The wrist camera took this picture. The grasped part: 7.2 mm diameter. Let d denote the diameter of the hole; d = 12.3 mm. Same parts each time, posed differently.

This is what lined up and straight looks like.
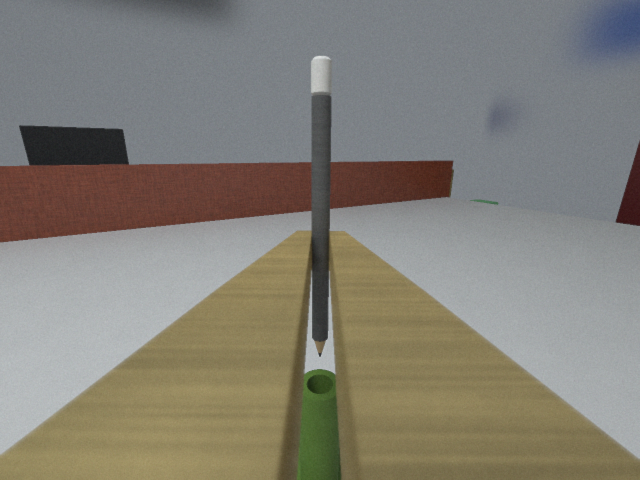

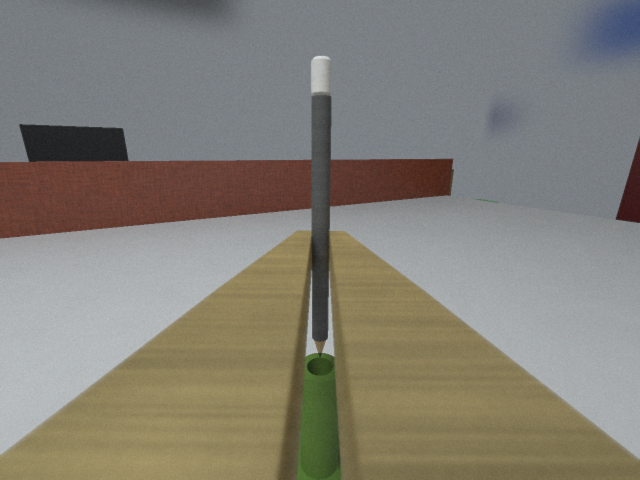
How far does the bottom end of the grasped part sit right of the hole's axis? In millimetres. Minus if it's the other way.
0
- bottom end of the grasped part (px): [319, 356]
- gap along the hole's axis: 7 mm

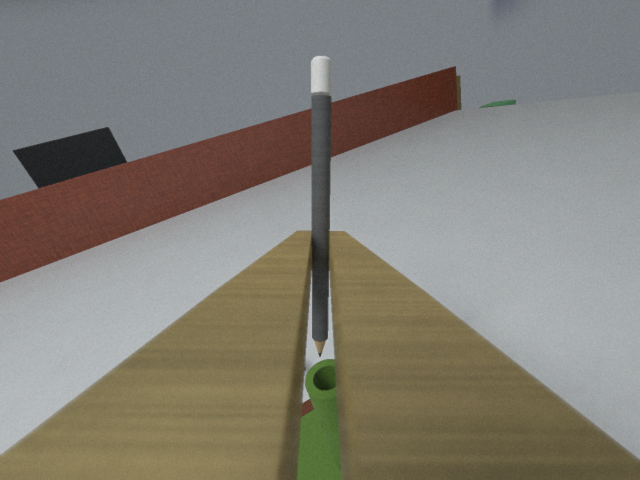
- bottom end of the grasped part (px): [319, 356]
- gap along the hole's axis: 3 mm

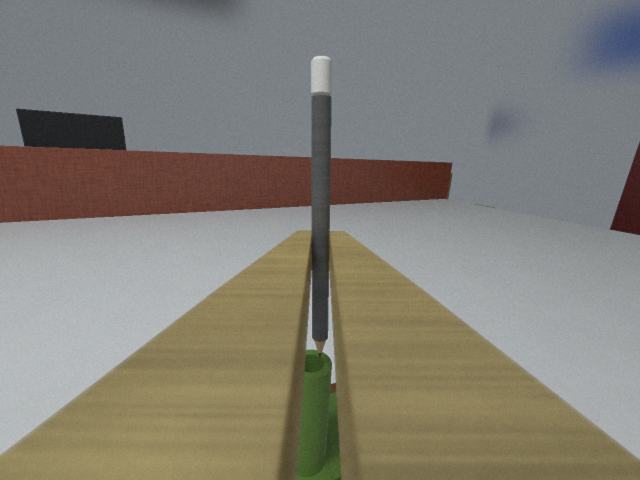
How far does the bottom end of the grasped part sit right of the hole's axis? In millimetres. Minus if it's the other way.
4
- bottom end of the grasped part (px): [319, 356]
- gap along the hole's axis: 5 mm

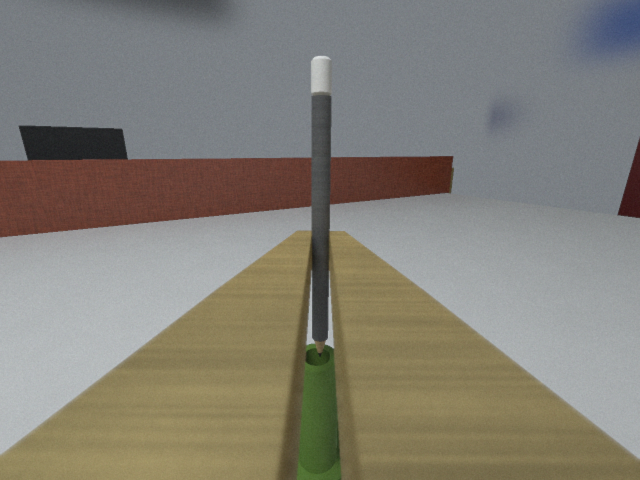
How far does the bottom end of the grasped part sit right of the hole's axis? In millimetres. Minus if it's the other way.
1
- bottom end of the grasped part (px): [319, 356]
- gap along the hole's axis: 0 mm

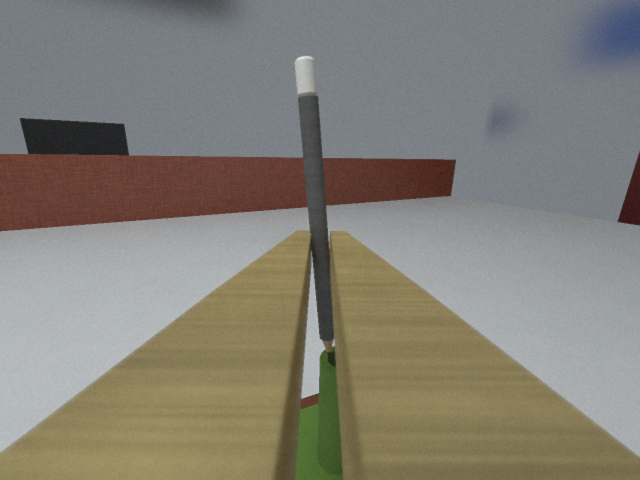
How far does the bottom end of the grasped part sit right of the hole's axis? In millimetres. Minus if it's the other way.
-5
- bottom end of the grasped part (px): [329, 355]
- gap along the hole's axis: 2 mm

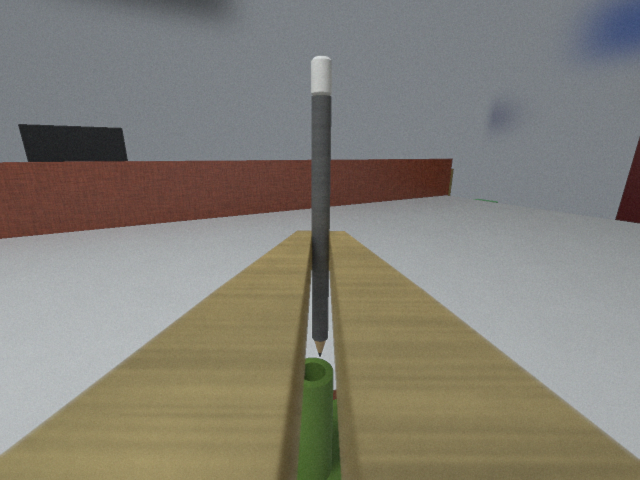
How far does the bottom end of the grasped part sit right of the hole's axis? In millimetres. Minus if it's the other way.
3
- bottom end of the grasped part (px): [319, 356]
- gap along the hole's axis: 8 mm

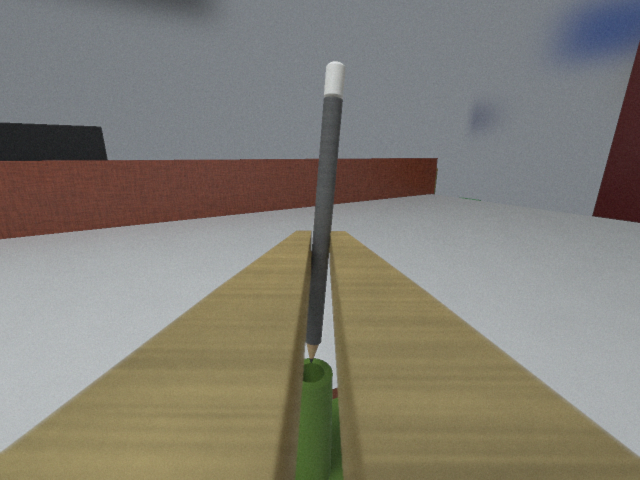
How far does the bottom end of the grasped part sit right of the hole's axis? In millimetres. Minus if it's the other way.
0
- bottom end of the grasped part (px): [311, 362]
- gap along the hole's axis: 7 mm
